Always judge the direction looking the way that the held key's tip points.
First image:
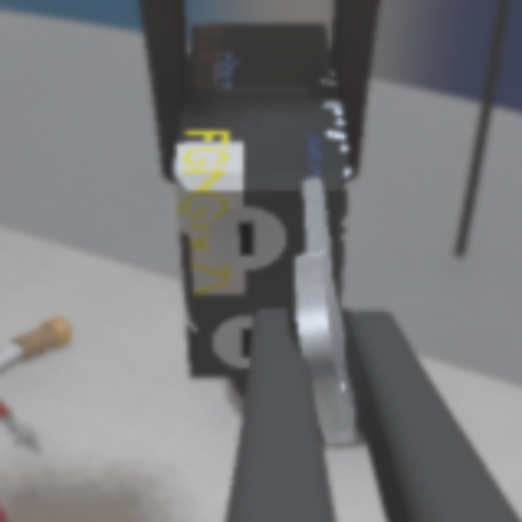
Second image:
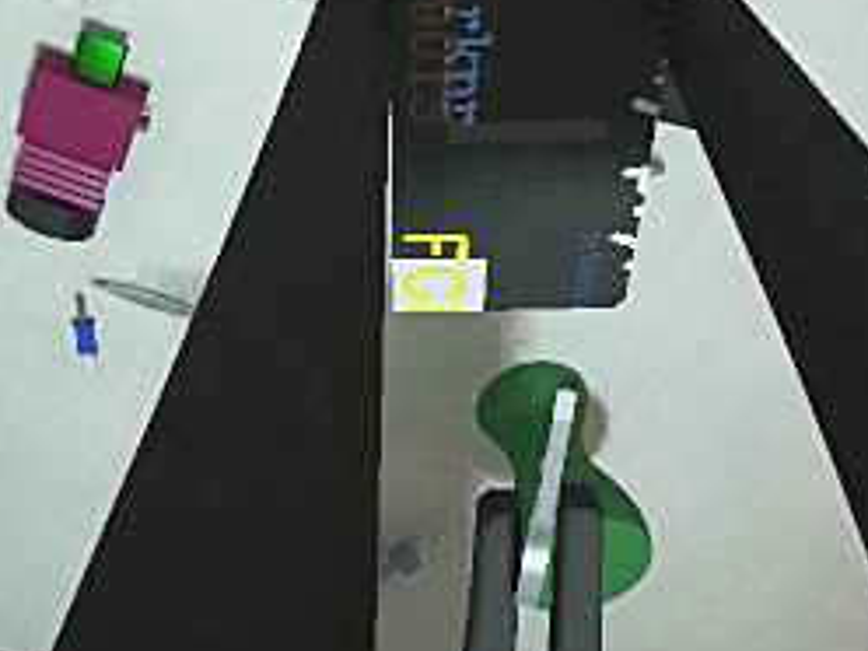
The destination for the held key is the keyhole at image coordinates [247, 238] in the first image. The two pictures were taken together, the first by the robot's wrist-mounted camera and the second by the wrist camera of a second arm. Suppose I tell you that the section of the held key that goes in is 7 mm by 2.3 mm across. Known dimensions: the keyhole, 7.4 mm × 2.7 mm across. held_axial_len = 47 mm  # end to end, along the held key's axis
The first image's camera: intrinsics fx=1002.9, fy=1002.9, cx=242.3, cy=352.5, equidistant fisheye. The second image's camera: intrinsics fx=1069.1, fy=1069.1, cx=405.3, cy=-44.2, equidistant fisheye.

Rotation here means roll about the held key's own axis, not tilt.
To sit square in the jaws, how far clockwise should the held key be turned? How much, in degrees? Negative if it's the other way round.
15
